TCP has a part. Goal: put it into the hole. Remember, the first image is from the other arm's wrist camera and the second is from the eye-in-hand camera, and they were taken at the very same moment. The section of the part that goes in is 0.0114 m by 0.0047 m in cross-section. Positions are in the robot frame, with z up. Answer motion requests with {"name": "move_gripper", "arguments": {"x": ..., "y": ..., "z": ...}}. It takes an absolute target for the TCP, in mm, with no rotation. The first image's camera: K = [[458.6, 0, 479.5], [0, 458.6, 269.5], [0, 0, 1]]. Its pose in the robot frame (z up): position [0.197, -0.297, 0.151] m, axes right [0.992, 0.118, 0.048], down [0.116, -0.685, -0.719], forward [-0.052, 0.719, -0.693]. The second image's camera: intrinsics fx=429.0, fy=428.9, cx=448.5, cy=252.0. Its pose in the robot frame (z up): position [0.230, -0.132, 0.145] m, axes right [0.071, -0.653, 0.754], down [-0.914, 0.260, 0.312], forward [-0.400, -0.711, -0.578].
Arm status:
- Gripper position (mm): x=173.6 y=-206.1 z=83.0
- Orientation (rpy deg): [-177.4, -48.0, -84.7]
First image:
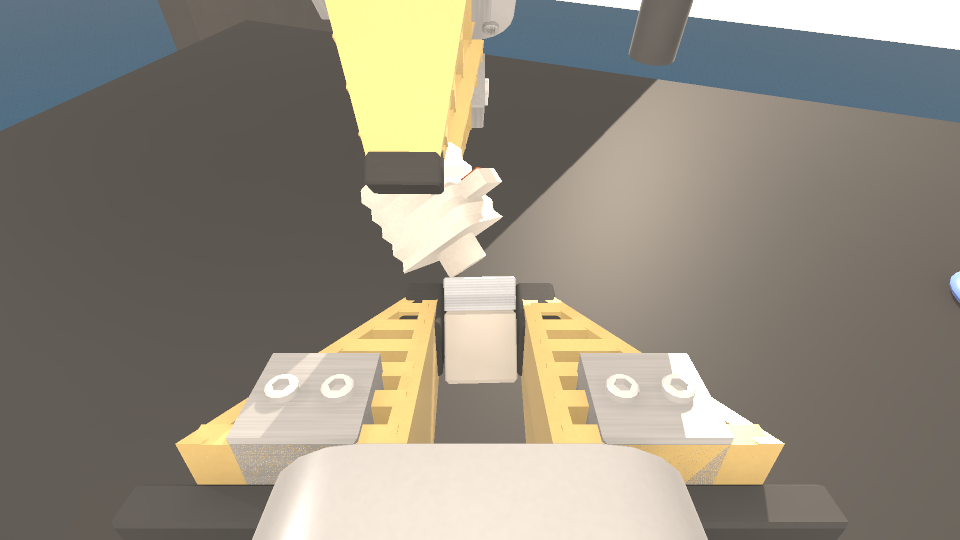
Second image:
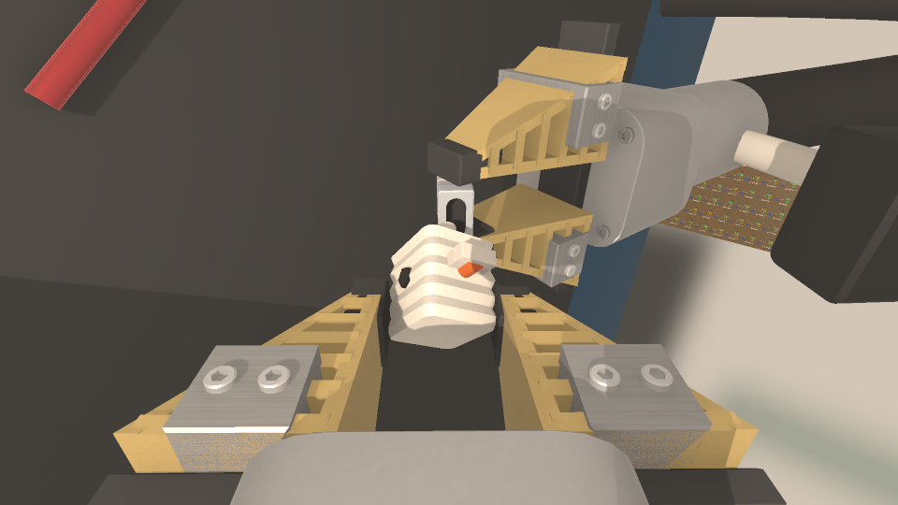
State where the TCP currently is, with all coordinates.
x=173.6 y=-206.1 z=83.0
